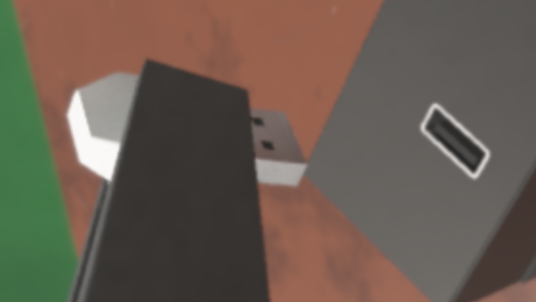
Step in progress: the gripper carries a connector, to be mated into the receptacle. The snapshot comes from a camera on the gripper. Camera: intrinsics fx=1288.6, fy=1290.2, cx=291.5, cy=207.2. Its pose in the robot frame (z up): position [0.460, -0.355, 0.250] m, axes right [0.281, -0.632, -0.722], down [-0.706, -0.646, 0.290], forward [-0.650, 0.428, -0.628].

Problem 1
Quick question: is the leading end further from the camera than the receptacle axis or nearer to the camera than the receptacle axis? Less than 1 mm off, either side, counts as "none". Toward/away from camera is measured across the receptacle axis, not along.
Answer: further
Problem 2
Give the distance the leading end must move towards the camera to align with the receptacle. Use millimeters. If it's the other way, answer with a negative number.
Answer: +5.4
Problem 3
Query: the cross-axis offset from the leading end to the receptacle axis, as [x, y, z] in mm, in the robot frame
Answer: [0.5, -8.1, 0.0]
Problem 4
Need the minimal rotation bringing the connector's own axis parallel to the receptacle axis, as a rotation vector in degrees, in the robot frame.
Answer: [24, -1, -2]
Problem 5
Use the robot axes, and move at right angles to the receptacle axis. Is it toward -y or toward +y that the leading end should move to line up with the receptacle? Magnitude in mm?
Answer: -y, 8.1 mm
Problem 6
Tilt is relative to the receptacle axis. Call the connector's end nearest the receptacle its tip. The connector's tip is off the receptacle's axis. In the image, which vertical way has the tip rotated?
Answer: Down
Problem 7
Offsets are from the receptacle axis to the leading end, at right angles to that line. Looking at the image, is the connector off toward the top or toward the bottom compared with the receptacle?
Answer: It's off toward the top of the image.
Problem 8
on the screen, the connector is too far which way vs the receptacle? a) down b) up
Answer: b
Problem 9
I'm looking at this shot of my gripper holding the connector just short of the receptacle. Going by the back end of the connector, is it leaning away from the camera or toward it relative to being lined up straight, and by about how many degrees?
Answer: Away from the camera, 15°
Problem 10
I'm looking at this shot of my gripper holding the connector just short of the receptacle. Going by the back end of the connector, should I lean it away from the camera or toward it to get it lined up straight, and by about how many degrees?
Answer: Toward the camera, 15°
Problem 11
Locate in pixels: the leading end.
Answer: x=291, y=148
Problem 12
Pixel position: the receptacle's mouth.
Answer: x=454, y=140
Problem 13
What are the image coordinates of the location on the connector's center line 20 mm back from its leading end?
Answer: x=167, y=135
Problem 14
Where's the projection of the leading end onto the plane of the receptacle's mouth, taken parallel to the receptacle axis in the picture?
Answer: x=420, y=112
